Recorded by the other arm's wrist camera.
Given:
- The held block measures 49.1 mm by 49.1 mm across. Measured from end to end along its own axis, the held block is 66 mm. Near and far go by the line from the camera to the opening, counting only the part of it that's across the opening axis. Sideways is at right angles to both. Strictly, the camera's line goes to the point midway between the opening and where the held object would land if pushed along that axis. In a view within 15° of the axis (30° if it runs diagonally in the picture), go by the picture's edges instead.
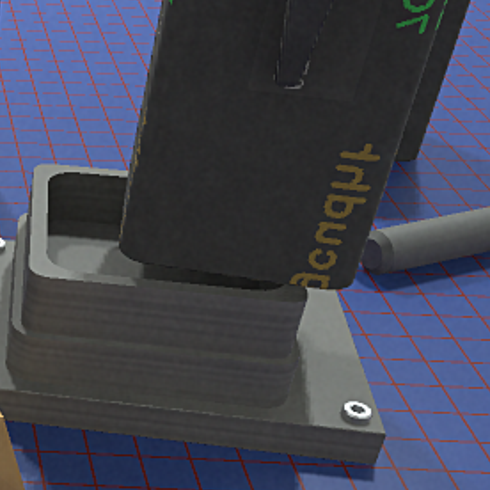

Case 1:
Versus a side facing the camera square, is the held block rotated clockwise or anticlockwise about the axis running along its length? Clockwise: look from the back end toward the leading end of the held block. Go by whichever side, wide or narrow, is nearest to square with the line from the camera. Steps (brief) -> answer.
Across its leading end, its midline runs from (125, 211) to (343, 240)
Square to the camera, that would run from (126, 205) to (343, 246)
So it's rolled about 7° anticlockwise
=> anticlockwise

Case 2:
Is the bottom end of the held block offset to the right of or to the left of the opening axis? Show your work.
Leading end at (232, 225), opening at (159, 226)
Gap along the axis ≈ 2.0 mm
Pushed straight in, it lands at (230, 233)
Its miss has a component of 70.8 px to the right
Scale that way ≈ 4.52 px/mm
Offset = 70.8 / 4.52 = 15.7 mm
=> right

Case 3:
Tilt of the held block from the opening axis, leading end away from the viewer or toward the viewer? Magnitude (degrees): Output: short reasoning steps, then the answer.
If it were straight, the held block would be seen about 65° from end-on
It's seen about 64° from end-on
Its back end leans 65 - 64 = 1° toward the viewer, so its leading end points away from the viewer
=> away, 1 degree

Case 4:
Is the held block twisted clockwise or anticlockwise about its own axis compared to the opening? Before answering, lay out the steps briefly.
Across its leading end, its midline runs from (125, 211) to (343, 240)
Matched to the opening, that would run from (125, 215) to (342, 236)
So it's rolled about 5° clockwise
=> clockwise

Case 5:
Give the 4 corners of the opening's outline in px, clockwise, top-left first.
(48, 169), (260, 189), (290, 294), (46, 268)

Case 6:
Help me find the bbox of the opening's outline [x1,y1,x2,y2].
[46, 169, 290, 294]

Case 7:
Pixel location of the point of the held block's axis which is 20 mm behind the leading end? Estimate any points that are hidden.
(253, 144)

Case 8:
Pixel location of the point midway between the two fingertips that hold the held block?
(279, 37)

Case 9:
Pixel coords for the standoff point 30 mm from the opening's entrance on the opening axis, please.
(186, 103)

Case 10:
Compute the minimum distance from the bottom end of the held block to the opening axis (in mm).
15.9 mm
